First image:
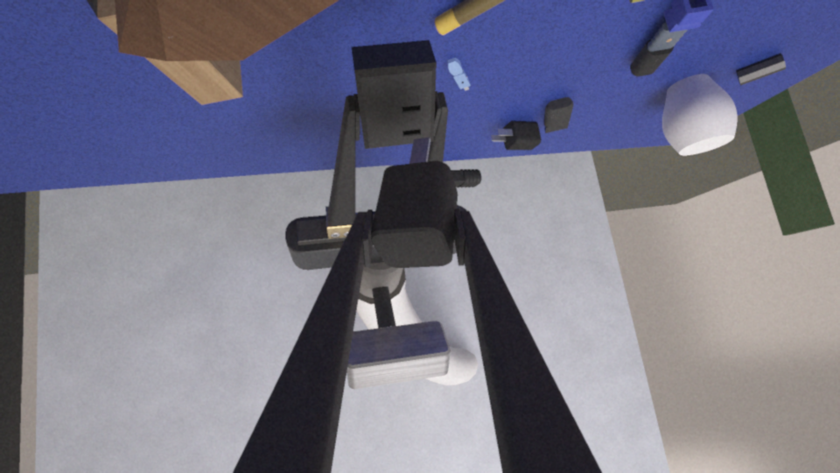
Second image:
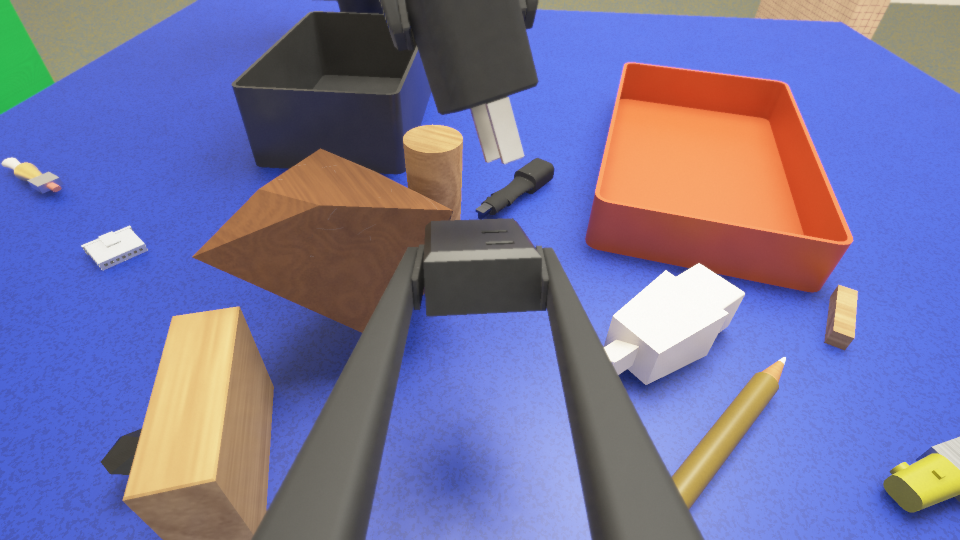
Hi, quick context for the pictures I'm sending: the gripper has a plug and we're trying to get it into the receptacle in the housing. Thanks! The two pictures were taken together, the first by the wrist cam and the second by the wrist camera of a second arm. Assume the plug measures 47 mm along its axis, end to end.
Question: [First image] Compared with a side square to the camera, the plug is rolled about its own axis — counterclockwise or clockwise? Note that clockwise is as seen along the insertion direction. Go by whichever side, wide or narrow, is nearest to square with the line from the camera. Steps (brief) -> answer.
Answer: Across its tip, its midline runs from (418, 152) to (434, 150)
Square to the camera, that would run from (418, 149) to (434, 152)
So it's rolled about 21° counterclockwise
=> counterclockwise

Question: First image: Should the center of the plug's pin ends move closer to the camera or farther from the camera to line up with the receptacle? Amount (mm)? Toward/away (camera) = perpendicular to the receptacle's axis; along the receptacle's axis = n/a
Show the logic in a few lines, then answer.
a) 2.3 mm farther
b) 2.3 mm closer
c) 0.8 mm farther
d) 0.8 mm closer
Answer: The first image: tip at (426, 151), receptacle at (411, 121)
The second image: tip at (504, 160), receptacle at (497, 236)
Let g be the gap along the axis, d the offset away from the first image's camera, and s the offset to the right in the first image
s ≈ 3.0 mm
In the first image it looks 12.3 mm out along the axis: 0.66 g + 0.76 d - 0.01 s = 12.3
In the second image it looks 21.5 mm out along the axis: 0.97 g - 0.25 d + 0.08 s = 21.5
Solving: g = 21.3 mm, d = -2.3 mm
=> a

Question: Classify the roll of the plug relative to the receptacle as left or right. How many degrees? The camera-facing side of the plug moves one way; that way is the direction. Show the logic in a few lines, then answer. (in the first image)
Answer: Across its tip, its midline runs from (418, 152) to (434, 150)
Matched to the receptacle, that would run from (418, 150) to (434, 151)
So it's rolled about 16° left
=> left, 16°

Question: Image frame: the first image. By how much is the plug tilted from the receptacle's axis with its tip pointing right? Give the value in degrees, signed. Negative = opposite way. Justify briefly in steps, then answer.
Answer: Tip at (426, 151)
30 mm back along its center line: (417, 211)
If it were straight, that would be at (440, 210)
The difference has a component of 23.1 px left
At about 2.84 px/mm, that's 23.1 / 2.84 = 8.1 mm
Its rear end leans asin(8.1 / 30) = 16° that way, so its tip points right
=> 16

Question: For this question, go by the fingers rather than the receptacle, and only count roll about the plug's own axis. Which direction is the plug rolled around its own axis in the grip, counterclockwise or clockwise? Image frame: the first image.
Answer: counterclockwise
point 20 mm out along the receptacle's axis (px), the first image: (419, 154)
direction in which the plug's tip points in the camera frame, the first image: [0.11, -0.82, 0.57]
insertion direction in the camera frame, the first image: [-0.16, -0.81, 0.56]
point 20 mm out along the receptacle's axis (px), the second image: (496, 167)
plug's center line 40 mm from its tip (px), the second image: (461, 8)
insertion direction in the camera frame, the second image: [0.01, 0.95, 0.32]
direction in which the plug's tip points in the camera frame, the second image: [0.29, 0.90, 0.34]
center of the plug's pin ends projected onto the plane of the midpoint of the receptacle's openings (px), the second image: (504, 234)
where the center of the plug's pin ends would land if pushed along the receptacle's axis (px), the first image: (417, 115)
